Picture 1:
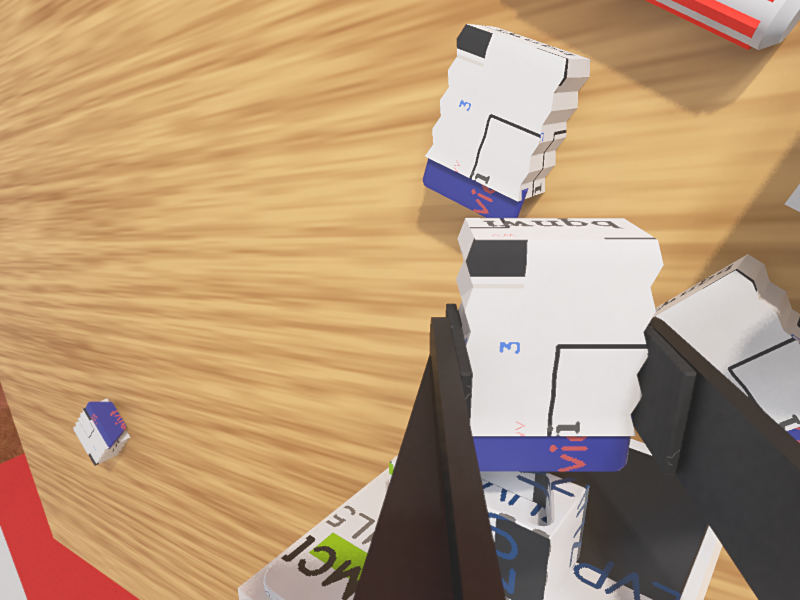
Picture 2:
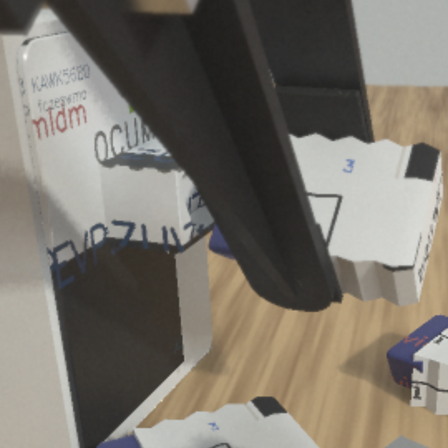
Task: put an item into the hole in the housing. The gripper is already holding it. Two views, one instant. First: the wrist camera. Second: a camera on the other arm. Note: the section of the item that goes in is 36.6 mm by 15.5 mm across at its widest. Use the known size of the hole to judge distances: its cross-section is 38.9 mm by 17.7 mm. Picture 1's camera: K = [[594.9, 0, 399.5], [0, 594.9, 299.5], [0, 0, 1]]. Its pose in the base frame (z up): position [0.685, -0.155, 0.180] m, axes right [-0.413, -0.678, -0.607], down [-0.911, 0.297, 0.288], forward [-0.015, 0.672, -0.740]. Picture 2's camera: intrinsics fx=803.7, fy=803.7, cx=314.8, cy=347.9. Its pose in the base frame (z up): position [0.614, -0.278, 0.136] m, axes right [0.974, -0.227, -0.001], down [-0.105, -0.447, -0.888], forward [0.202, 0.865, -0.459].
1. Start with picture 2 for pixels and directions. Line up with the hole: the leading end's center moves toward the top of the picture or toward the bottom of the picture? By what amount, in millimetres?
Up, 3.5 mm
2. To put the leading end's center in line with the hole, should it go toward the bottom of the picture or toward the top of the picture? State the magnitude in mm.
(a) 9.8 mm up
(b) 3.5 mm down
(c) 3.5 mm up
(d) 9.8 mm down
c
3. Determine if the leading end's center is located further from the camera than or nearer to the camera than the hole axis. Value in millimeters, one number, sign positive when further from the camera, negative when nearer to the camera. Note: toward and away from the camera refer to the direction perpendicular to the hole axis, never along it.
-10.9
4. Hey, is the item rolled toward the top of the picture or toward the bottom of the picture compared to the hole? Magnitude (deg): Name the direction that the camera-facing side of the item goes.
Down, 37 degrees
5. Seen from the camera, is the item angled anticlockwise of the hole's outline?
Yes
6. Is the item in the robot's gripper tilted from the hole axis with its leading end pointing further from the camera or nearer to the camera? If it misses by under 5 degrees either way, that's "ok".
ok
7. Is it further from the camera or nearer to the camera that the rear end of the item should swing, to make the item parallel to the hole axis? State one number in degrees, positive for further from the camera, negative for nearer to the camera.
-1
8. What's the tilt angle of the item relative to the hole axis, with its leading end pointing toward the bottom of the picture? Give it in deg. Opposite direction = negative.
0
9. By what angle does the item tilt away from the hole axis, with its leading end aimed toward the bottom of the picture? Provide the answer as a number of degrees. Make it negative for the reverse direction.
0
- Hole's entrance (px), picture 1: (486, 472)
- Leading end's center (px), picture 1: (533, 451)
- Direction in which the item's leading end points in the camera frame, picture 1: [0.00, 0.94, 0.35]
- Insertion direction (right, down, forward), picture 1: [0.00, 0.93, 0.36]
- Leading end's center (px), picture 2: (235, 205)
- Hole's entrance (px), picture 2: (215, 190)
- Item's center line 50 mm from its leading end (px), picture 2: (425, 226)
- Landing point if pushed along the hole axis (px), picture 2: (197, 201)
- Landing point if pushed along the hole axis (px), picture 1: (529, 491)
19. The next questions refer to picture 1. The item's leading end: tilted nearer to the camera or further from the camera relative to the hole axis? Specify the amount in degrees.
Nearer, 1 degree
